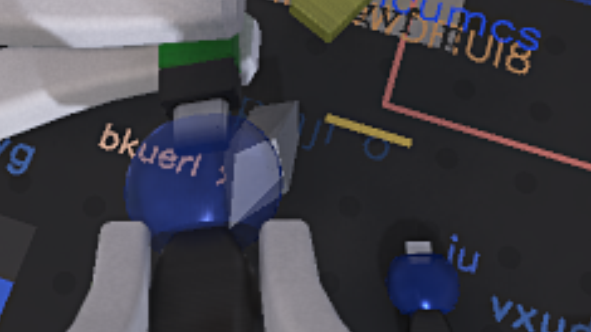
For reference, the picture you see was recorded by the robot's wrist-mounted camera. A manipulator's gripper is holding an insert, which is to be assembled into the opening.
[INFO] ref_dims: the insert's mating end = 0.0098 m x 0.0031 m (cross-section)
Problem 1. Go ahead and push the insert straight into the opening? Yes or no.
Yes. It's lined up and straight, so slide it straight in.
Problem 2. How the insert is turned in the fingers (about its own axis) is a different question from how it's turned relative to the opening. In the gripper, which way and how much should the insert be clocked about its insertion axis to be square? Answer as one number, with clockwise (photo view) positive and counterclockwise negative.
15°
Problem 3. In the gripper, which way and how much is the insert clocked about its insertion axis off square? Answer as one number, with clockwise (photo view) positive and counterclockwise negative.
-15°
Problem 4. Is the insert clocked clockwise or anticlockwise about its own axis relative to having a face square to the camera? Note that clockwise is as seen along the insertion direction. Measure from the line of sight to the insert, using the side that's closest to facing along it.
anticlockwise
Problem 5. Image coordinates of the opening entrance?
(200, 105)
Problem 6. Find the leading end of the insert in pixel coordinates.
(201, 106)
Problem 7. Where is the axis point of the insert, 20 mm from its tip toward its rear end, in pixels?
(203, 208)
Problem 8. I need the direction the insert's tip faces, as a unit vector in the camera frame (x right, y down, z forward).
[-0.03, -0.78, 0.62]
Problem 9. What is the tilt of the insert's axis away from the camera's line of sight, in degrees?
56
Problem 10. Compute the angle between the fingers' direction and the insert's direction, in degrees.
33
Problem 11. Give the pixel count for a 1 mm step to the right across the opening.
5.7
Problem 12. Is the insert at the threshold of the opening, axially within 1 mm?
yes
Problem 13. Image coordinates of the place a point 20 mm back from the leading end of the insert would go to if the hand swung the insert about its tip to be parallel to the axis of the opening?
(203, 207)
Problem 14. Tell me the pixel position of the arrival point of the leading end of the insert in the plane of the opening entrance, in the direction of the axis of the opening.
(201, 105)
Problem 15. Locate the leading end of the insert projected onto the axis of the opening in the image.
(200, 105)
